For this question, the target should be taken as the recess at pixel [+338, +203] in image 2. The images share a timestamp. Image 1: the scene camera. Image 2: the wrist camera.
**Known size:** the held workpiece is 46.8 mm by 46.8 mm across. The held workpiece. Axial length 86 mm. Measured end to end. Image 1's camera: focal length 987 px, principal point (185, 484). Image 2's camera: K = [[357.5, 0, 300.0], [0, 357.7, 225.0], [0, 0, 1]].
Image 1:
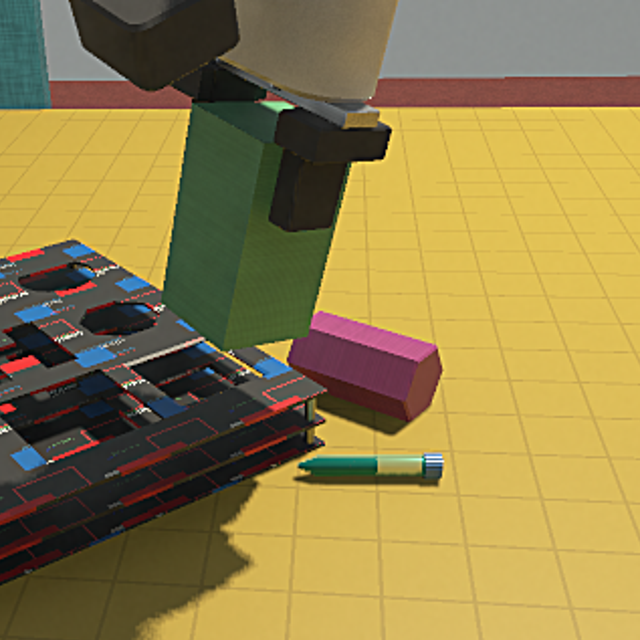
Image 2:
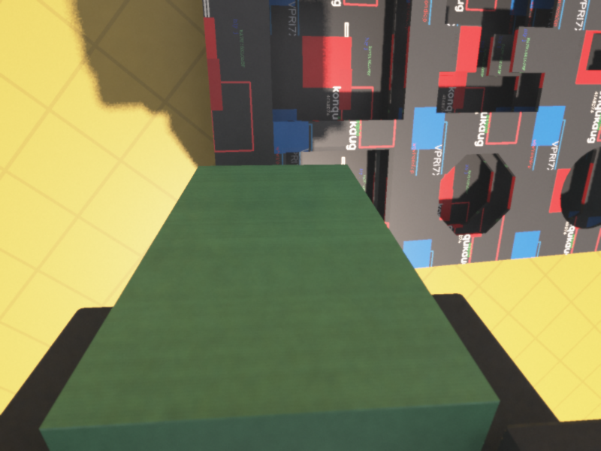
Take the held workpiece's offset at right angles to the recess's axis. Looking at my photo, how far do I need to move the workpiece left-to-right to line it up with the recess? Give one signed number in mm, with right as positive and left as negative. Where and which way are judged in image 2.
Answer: +34.3 mm
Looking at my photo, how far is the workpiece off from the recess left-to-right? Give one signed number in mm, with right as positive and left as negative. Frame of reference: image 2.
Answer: -34.3 mm
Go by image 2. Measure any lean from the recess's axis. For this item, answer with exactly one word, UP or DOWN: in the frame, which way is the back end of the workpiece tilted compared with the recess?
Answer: DOWN
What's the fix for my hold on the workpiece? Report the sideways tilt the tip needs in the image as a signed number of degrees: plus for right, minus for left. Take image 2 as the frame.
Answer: -6°
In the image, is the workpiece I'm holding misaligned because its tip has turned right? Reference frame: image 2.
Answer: Yes
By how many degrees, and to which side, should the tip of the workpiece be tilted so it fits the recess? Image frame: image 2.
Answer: 6° to the left
